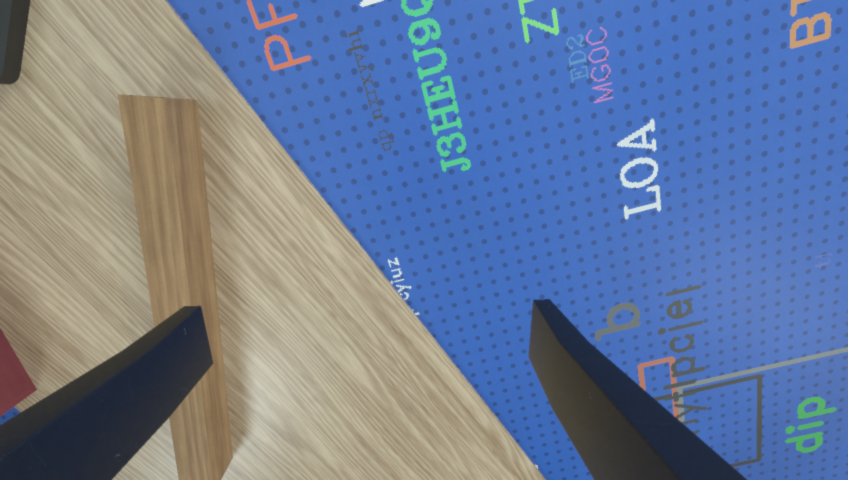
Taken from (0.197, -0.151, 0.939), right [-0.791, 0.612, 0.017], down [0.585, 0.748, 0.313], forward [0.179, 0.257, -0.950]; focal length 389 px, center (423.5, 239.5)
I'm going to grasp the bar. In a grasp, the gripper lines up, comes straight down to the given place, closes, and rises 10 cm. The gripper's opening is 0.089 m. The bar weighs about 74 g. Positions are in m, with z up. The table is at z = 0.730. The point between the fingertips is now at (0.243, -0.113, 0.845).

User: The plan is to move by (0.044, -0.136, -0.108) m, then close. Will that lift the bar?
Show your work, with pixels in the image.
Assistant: Open fingertips: (41, 60) and (232, 58)
Their height above the table: 0.007 m
Way in: clear.
Between the pads: nothing. They close 0.007 m to the side of it.
Answer: No.
